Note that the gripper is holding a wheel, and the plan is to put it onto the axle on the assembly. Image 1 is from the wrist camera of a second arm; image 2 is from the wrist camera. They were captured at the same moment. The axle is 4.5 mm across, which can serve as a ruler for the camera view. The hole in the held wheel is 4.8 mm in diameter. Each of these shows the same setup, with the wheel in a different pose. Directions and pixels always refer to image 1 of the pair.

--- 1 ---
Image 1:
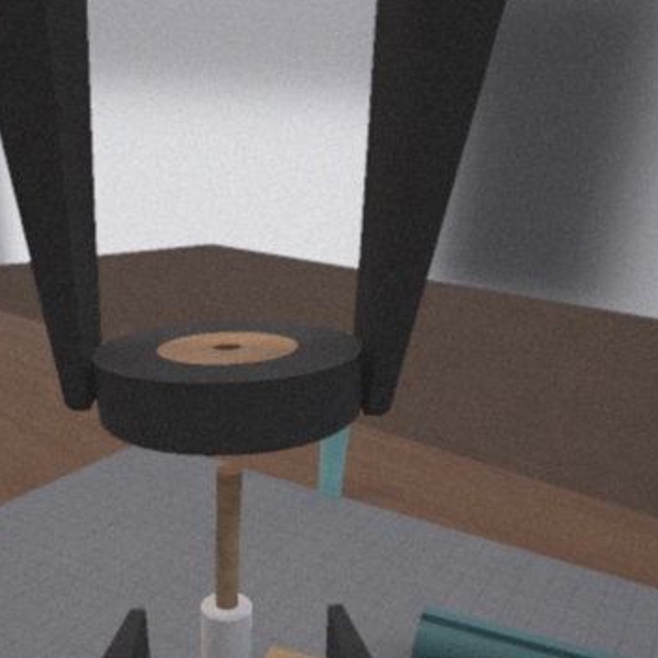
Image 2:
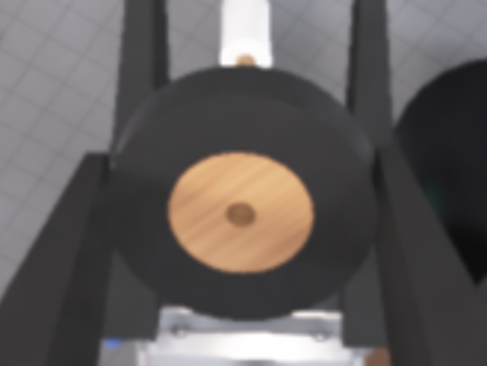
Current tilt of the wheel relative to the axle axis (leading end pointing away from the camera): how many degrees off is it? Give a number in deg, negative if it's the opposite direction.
-2.1
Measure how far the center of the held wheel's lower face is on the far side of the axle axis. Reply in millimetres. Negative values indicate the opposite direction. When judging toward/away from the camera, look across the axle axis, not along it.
+0.1
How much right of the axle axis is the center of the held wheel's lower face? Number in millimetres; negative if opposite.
0.0

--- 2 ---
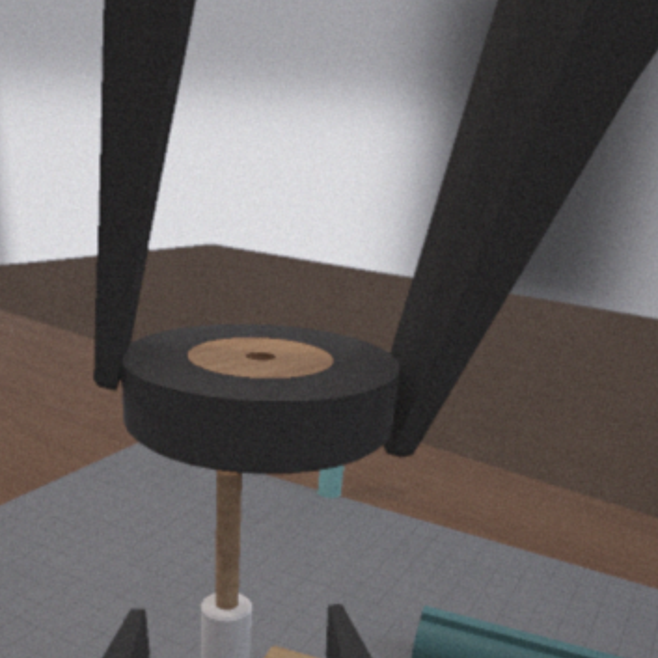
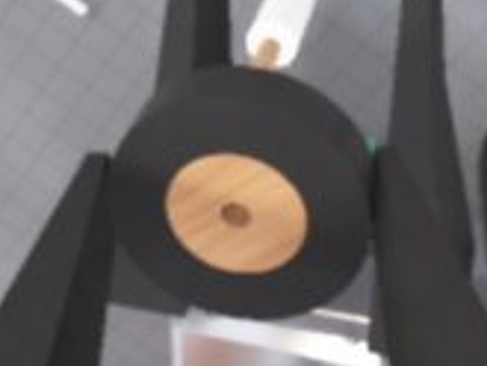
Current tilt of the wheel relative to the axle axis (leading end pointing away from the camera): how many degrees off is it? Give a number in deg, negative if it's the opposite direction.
0.0
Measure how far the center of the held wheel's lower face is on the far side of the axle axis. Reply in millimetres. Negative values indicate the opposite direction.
-3.7
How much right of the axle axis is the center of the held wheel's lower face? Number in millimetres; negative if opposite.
+4.5

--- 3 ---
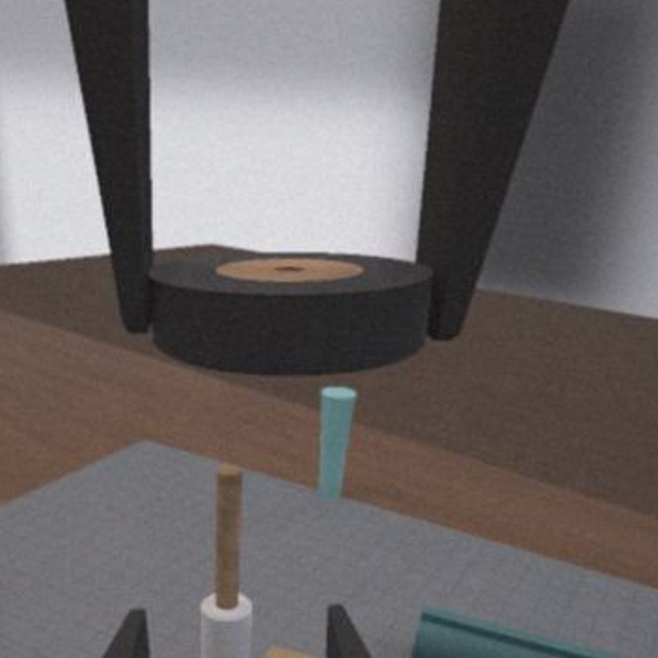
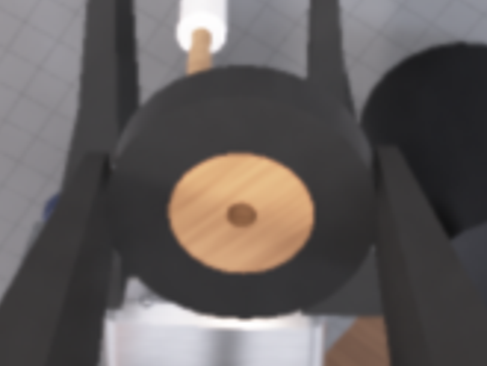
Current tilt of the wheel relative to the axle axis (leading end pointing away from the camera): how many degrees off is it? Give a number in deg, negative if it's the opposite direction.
-0.8
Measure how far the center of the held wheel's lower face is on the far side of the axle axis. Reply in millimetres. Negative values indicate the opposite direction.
+0.6
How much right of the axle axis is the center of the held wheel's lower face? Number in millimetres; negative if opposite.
+9.0

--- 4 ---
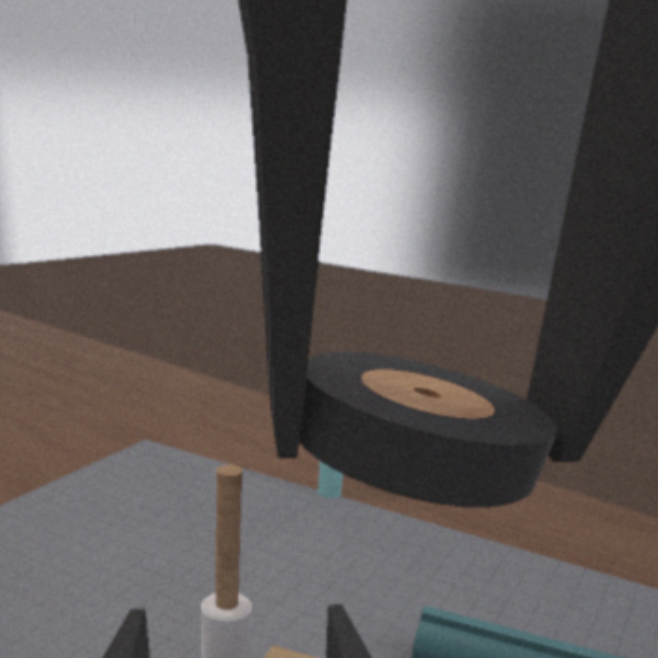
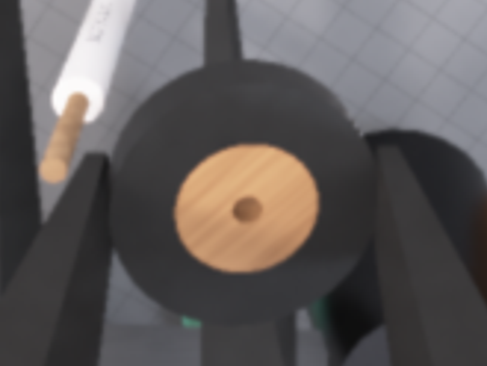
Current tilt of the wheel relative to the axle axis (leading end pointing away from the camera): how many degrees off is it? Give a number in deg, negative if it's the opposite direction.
-1.4
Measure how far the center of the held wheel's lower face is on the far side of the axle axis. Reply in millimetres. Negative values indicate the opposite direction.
+5.0
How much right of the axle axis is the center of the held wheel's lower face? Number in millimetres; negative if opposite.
+30.6

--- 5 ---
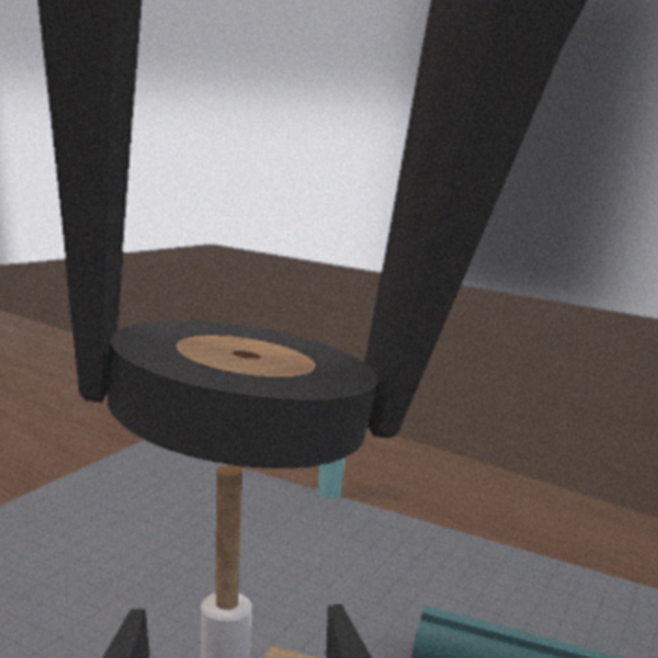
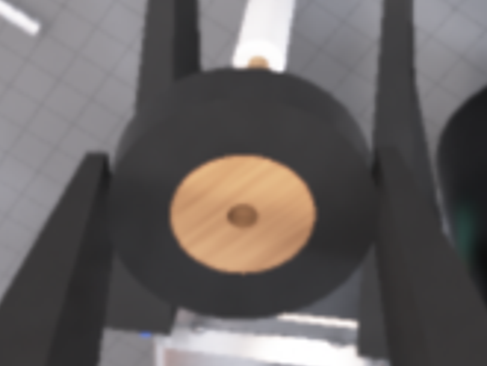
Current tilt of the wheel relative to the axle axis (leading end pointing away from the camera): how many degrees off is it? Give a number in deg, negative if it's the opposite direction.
-0.9
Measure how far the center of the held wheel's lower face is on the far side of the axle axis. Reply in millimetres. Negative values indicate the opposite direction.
+0.2
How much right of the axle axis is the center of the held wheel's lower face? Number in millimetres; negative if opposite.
+1.2
